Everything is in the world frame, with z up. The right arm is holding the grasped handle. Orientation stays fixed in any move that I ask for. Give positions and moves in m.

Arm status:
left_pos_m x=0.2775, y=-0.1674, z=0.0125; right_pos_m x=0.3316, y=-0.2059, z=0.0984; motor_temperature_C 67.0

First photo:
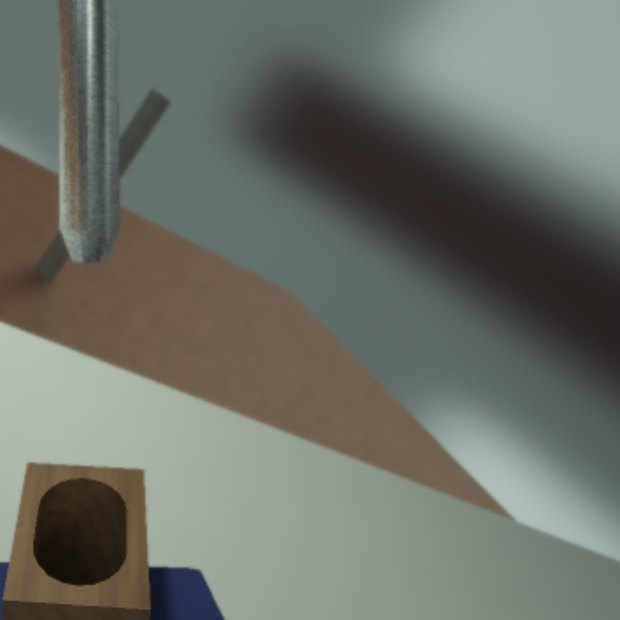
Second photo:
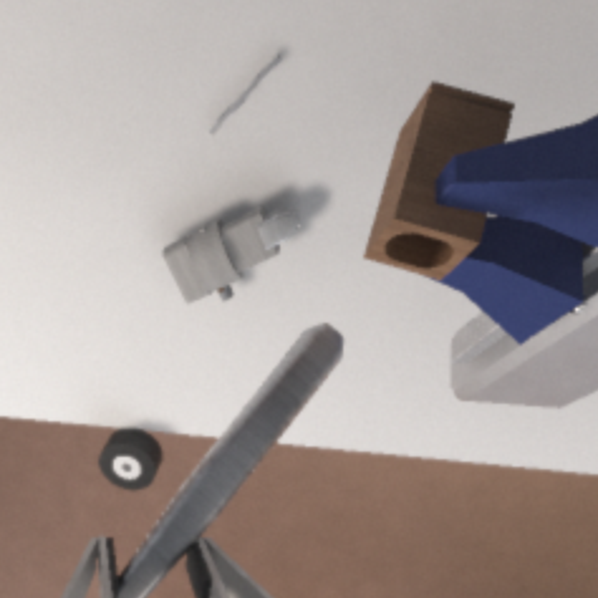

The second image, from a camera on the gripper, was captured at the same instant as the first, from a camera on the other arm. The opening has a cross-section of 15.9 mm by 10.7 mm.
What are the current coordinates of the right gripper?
x=0.3316, y=-0.2059, z=0.0984
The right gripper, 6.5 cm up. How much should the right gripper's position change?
x=0.0000, y=0.0000, z=0.0650
